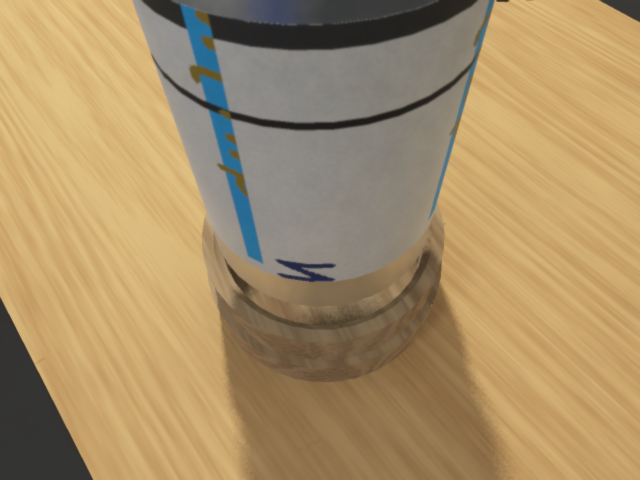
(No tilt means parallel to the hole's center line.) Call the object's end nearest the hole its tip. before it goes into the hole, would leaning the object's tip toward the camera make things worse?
yes

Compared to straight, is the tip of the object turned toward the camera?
Yes

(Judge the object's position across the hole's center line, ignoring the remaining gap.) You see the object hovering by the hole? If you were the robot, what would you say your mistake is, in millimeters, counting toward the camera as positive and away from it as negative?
+2 mm
